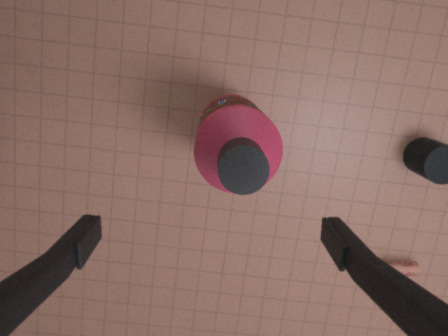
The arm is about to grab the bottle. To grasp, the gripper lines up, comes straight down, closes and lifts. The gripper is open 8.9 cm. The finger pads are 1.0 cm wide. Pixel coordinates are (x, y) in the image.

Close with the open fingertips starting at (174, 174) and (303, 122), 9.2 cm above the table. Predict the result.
It's held firmly, and lifts cleanly.
